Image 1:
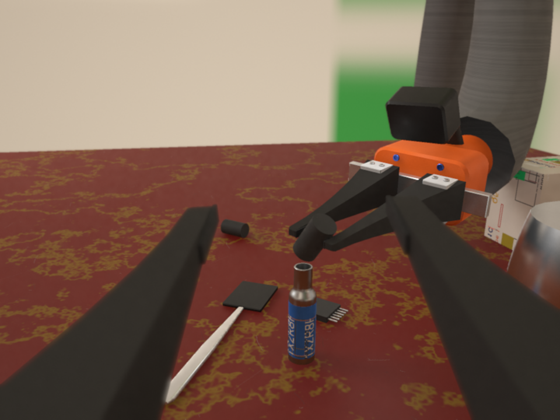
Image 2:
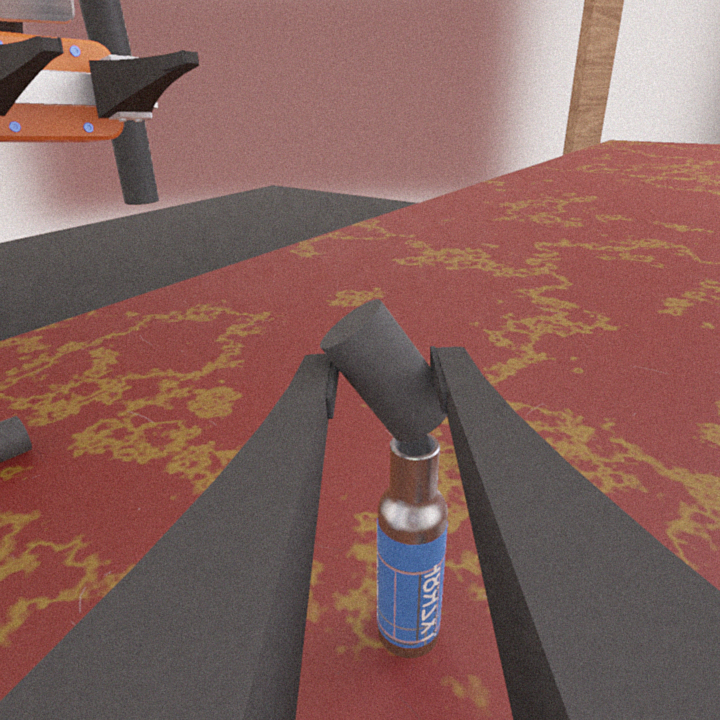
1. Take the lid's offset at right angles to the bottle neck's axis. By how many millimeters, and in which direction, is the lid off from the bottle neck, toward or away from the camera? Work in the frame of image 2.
2.0 mm toward the camera
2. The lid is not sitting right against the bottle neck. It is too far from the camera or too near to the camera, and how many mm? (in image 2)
Too near to the camera, by 2.0 mm.
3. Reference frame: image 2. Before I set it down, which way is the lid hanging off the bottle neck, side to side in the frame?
Right
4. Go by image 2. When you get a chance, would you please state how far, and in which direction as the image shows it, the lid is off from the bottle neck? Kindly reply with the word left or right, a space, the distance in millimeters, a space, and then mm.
right 1.6 mm
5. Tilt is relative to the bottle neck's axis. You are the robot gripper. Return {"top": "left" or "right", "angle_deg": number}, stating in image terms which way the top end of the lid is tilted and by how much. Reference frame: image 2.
{"top": "left", "angle_deg": 36}
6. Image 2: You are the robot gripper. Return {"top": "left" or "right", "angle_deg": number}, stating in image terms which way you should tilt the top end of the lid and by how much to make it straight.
{"top": "right", "angle_deg": 36}
